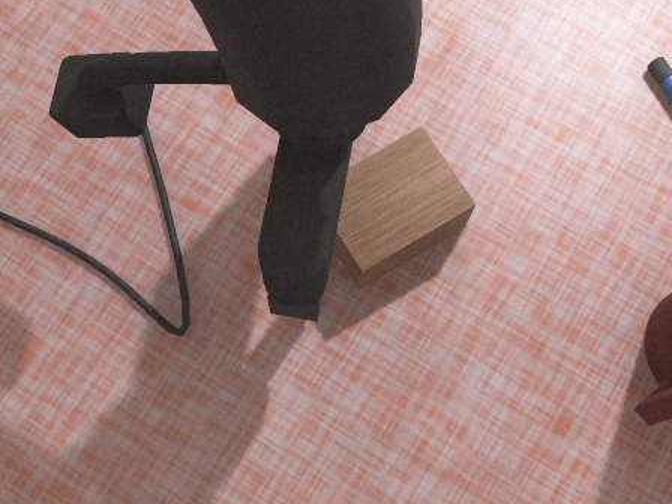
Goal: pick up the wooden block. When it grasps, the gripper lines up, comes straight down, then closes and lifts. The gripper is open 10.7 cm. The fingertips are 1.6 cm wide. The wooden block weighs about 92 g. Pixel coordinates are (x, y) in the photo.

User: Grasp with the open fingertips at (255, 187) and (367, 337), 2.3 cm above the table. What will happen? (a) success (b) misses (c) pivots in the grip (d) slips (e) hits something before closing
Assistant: b
